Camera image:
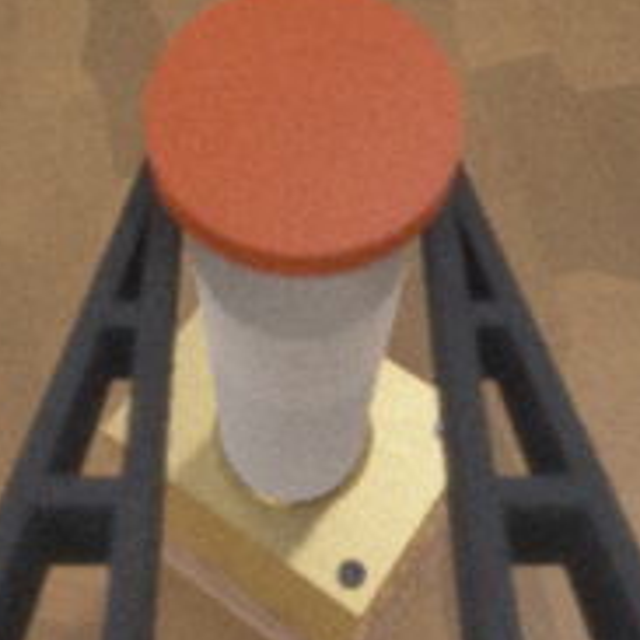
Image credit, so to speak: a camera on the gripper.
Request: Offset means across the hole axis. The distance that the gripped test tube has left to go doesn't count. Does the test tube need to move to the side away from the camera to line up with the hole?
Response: Yes
